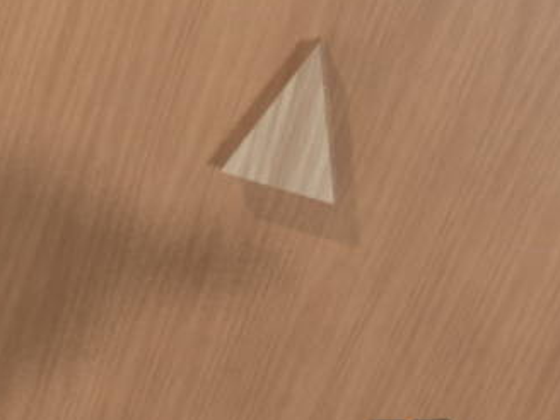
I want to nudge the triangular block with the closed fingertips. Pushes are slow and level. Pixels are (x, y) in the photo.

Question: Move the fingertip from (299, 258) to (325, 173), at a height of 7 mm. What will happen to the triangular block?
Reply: It slides, and turns counterclockwise by about 25° (seen from above).
